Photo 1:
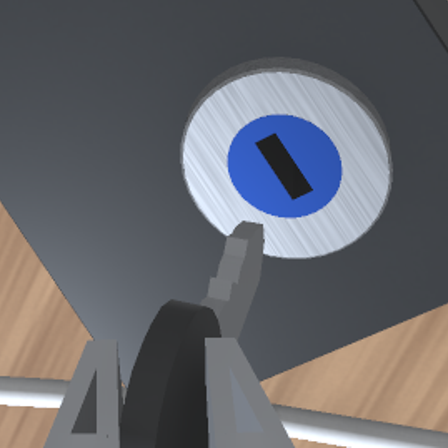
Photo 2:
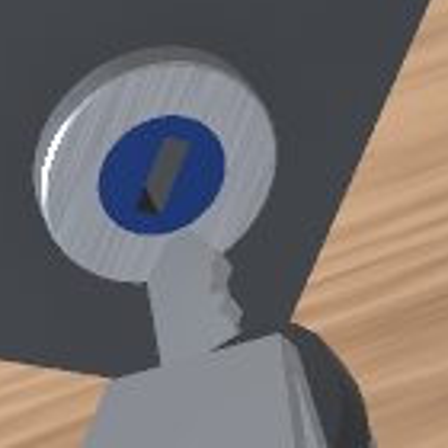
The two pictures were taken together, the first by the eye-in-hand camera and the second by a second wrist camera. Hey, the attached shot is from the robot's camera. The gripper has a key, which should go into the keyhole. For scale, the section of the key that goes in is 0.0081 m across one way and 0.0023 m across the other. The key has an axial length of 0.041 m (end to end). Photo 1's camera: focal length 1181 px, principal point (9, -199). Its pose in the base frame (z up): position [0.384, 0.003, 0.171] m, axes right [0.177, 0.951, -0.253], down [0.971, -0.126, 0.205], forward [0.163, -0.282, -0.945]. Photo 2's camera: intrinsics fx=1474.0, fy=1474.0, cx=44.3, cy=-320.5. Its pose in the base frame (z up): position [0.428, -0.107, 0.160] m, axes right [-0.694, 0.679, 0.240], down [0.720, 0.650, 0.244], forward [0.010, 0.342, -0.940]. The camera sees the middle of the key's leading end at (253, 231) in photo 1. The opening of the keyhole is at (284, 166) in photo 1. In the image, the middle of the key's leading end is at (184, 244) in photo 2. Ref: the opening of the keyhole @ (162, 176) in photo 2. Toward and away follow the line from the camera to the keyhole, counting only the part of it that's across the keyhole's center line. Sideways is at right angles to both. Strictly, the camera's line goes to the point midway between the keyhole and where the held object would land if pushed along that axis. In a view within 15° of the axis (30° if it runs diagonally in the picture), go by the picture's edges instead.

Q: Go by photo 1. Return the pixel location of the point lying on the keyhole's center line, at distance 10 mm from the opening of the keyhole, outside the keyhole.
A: (281, 208)
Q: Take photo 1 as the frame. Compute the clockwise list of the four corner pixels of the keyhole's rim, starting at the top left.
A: (254, 142), (275, 132), (313, 190), (292, 200)
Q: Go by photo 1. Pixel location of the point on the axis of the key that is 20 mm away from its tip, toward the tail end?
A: (204, 355)
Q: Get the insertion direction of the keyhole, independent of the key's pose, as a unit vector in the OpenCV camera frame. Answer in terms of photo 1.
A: [0.25, -0.20, 0.95]
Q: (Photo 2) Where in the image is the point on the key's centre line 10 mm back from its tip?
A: (197, 306)
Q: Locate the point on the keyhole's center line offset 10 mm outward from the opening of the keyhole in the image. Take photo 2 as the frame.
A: (194, 232)
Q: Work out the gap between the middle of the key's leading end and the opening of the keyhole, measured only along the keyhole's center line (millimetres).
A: 14 mm
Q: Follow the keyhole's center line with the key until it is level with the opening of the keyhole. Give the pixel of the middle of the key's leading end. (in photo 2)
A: (140, 163)
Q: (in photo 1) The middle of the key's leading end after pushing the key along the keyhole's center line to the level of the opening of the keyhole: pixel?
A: (260, 170)
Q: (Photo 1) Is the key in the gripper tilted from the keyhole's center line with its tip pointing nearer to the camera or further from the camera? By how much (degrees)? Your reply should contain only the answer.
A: Nearer, 8 deg
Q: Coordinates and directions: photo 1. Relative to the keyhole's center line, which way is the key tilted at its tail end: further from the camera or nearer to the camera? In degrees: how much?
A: Further, 8 deg
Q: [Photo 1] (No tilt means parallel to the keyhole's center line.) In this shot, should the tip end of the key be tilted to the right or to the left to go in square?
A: It should be tilted to the left.
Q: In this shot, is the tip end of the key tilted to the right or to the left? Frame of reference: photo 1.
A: It's tilted to the right.
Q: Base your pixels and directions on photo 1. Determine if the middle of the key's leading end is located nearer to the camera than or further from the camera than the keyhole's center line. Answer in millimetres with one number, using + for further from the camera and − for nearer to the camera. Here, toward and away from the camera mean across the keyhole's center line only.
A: 1
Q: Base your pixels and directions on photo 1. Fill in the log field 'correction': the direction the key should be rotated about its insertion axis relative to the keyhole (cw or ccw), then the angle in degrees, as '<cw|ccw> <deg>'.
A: ccw 30
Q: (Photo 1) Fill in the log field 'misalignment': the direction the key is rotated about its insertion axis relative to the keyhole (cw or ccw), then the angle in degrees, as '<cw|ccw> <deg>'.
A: cw 30
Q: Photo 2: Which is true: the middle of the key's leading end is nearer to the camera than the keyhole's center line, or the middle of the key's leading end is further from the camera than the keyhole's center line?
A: Nearer
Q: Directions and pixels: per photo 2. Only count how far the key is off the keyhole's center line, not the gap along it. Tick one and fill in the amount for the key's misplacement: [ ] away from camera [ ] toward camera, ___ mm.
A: Toward camera, 3 mm
